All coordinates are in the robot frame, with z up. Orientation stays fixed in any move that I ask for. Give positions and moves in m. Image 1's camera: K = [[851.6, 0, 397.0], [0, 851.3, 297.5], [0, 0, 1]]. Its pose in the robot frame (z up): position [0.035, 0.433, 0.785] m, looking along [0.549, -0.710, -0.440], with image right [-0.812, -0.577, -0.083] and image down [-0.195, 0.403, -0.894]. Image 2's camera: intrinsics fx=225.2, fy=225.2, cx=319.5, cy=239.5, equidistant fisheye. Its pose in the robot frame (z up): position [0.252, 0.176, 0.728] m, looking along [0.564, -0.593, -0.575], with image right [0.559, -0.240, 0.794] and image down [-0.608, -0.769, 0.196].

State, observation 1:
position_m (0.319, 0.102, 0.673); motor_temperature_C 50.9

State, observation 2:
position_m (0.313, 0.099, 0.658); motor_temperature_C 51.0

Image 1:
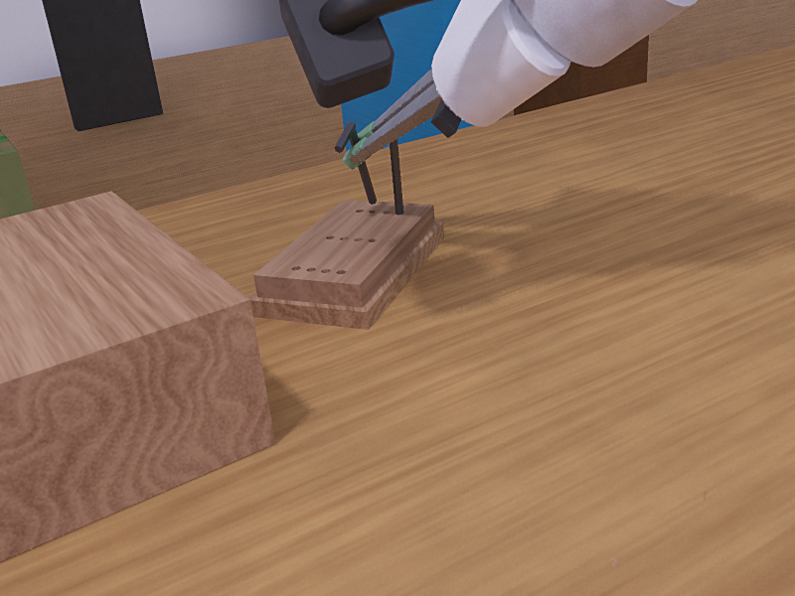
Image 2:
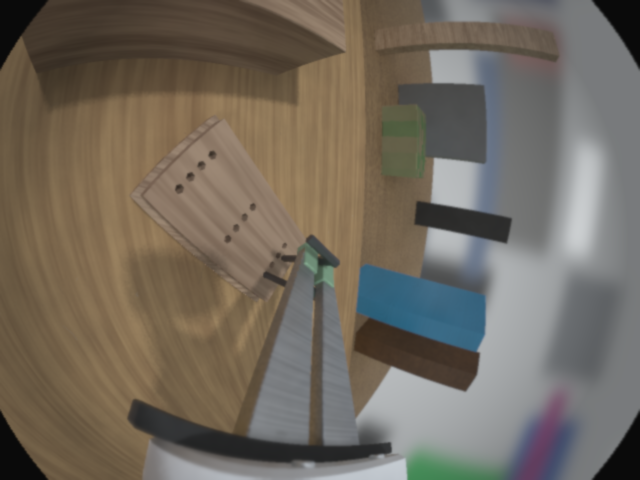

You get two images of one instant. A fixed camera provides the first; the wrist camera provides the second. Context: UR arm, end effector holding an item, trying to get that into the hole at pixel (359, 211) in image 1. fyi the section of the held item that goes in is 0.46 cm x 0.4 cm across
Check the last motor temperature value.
51.0 C

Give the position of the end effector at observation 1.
(0.319, 0.102, 0.673)
